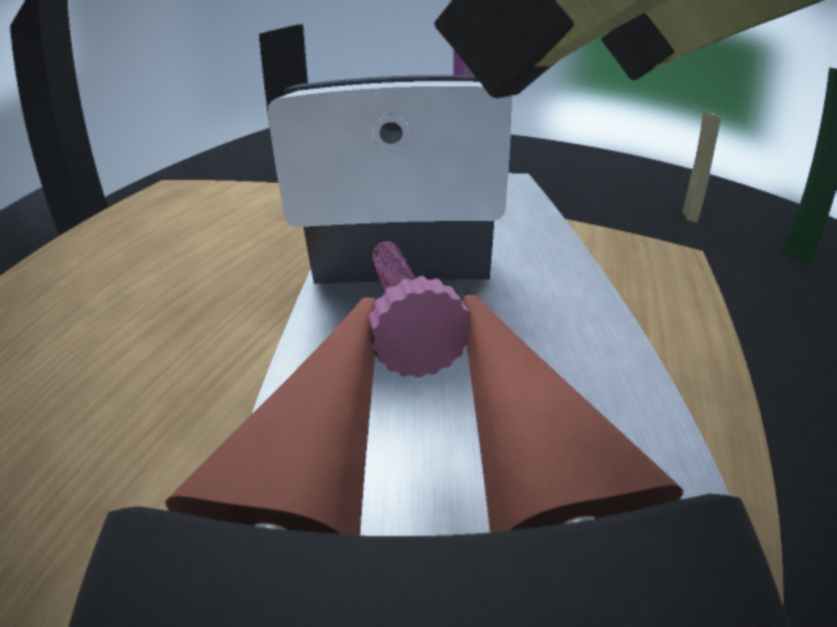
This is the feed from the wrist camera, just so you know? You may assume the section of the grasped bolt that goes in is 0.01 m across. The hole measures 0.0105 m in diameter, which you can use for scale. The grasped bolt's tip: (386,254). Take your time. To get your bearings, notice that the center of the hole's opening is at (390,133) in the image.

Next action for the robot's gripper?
Tilt the grasped bolt's tail end 11 deg left and 9 deg farther from the camera, pivoting on its tip. Move the grasped bolt 6.7 mm left and 30.6 mm closer to the camera. Then slide it straight in.
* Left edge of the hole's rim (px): (379,131)
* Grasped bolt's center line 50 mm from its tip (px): (419,328)
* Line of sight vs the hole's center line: 11 deg
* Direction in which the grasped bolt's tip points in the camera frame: [-0.22, -0.47, 0.85]
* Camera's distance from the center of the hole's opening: 18.4 cm
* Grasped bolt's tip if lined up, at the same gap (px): (381,167)
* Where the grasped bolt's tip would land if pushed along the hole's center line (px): (393,196)
